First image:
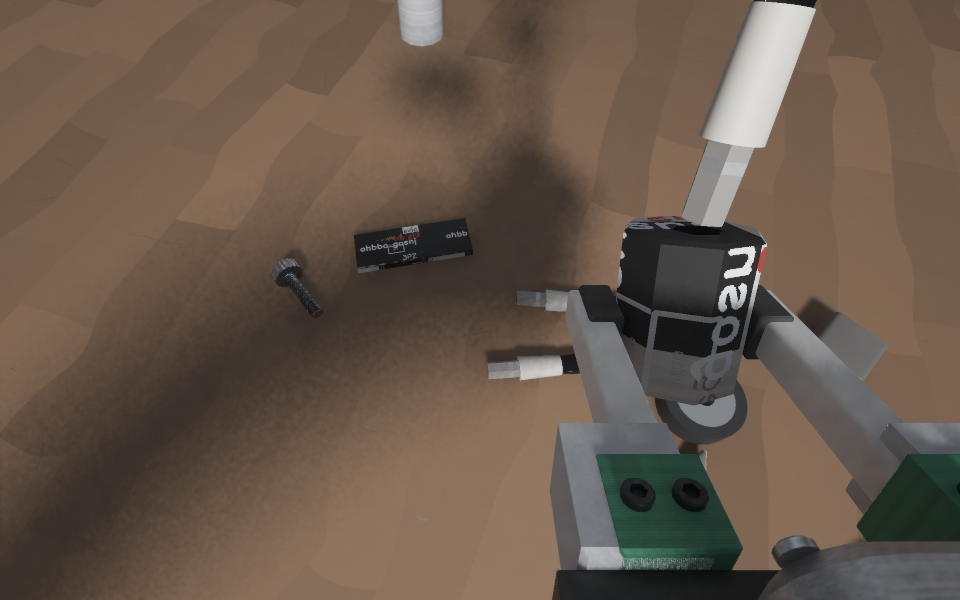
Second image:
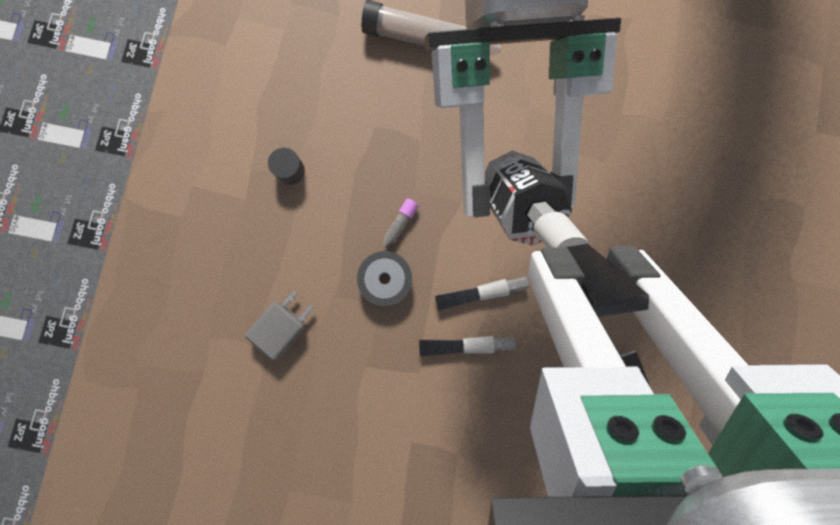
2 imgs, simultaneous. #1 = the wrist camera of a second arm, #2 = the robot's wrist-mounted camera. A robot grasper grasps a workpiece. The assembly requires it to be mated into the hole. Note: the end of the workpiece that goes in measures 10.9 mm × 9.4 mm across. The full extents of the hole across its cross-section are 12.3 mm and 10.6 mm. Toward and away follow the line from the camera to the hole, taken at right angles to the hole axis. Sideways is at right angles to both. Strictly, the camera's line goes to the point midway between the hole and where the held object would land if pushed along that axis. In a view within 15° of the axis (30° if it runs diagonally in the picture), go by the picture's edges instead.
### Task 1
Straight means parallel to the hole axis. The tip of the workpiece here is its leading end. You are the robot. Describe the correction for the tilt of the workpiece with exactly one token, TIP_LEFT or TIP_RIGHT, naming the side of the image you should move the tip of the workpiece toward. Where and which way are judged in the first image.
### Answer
TIP_RIGHT
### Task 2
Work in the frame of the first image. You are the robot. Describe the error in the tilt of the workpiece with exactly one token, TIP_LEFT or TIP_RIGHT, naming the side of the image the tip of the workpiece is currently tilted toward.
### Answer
TIP_LEFT
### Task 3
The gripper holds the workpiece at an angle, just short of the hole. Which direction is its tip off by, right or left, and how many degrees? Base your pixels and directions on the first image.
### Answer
Left, 10.2 degrees
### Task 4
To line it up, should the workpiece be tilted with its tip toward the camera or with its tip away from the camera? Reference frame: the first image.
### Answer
Tilt it 5.8° with its tip toward the camera.
